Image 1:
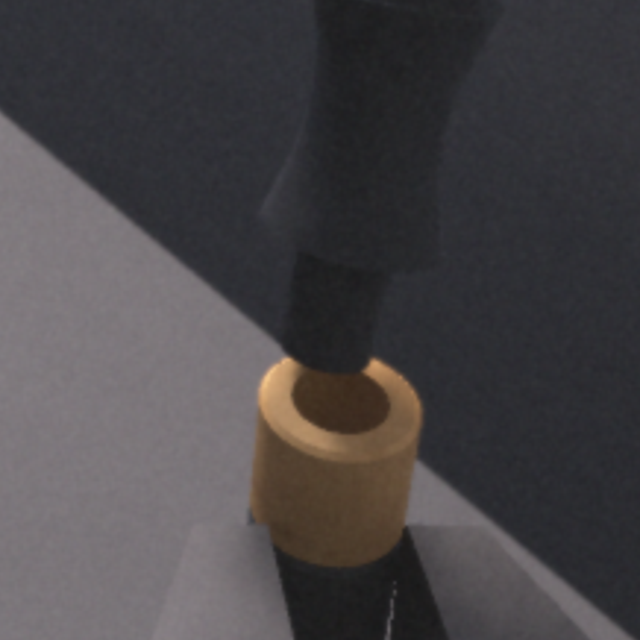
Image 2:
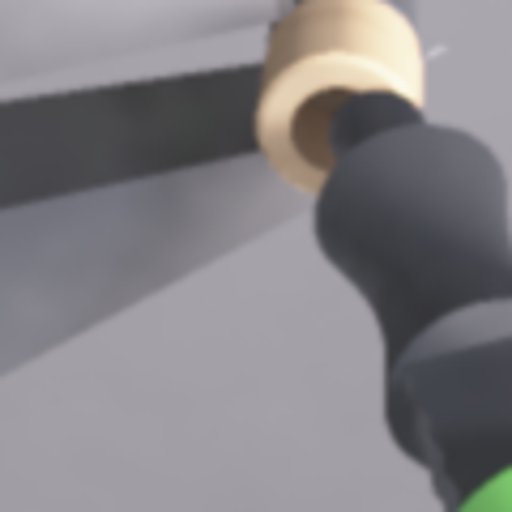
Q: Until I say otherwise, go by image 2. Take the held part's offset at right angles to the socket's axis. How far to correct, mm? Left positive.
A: 2.3 mm
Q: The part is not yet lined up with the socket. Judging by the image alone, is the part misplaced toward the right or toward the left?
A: Toward the right
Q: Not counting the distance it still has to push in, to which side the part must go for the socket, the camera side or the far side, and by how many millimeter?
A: To the far side, 1.4 mm.
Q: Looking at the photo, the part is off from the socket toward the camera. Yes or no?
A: Yes
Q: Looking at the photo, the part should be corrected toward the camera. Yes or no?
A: No
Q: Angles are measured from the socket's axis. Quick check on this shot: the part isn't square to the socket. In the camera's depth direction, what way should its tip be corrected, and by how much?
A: Away from the camera, 6°
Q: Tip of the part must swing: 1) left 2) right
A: 2
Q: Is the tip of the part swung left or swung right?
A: It's swung left.
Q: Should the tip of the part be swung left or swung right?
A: It should be swung right.
